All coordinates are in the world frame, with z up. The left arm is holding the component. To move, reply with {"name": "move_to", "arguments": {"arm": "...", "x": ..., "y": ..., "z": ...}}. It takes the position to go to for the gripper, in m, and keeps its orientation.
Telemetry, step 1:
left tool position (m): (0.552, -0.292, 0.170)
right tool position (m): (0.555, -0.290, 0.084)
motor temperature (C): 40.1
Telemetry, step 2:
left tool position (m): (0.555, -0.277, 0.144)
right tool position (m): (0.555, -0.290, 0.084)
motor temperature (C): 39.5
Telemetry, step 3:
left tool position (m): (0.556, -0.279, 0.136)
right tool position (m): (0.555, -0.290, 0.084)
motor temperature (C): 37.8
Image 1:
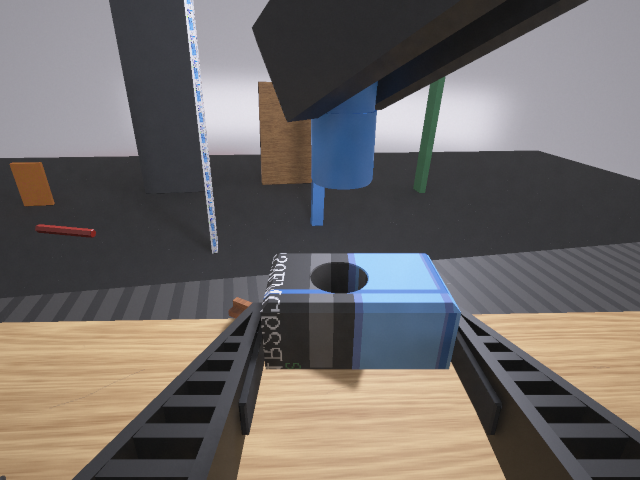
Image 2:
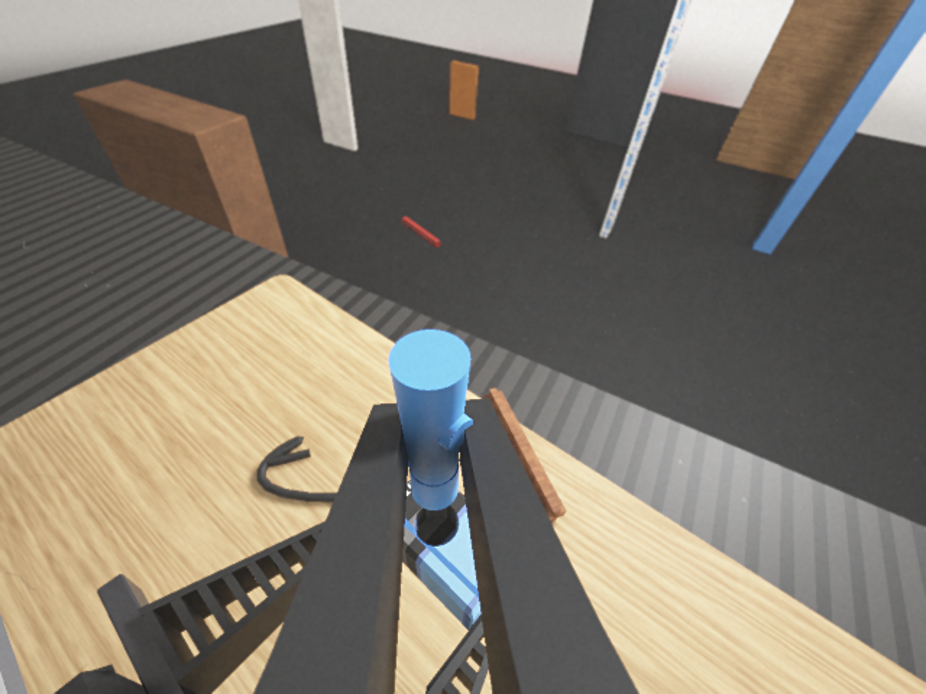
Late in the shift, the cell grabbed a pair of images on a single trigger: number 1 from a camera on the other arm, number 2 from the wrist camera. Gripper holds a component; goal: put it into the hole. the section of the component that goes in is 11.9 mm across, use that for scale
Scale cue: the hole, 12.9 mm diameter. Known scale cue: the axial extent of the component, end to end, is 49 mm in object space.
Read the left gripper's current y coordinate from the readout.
-0.279 m

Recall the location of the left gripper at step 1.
(0.552, -0.292, 0.170)
